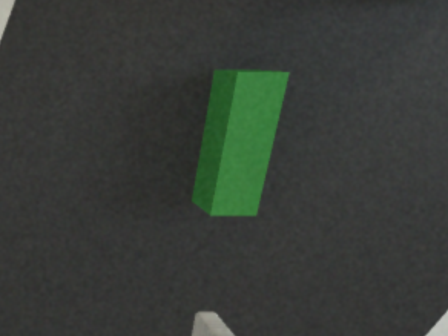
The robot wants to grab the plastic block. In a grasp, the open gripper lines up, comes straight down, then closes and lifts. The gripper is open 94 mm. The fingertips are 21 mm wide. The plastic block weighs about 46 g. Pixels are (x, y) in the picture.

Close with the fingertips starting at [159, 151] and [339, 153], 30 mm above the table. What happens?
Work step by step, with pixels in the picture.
Way in: clear.
Between the pads: nothing. They close 4 mm short of it.
Answer: The fingers miss it, and close on air.
